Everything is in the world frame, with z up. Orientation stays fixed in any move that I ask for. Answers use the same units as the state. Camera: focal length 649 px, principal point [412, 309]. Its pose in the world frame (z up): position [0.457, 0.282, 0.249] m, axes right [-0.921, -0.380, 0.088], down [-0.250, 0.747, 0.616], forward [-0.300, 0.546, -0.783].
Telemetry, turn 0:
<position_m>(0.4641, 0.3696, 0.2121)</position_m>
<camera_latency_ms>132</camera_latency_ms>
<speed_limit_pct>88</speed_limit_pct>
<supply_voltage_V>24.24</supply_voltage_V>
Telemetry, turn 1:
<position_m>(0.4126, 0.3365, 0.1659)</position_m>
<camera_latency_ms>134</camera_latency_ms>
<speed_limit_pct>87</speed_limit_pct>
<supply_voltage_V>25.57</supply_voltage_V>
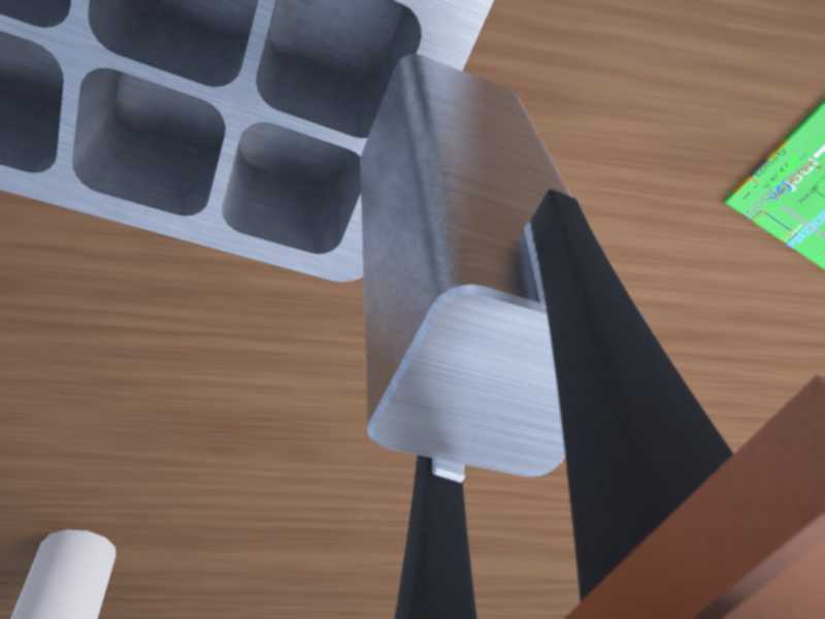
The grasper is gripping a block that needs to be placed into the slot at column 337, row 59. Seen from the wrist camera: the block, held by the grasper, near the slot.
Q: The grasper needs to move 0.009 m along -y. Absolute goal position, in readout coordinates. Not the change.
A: (0.4126, 0.3275, 0.1659)
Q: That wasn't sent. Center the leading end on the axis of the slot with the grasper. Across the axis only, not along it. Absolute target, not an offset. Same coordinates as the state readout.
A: (0.4384, 0.3387, 0.1659)
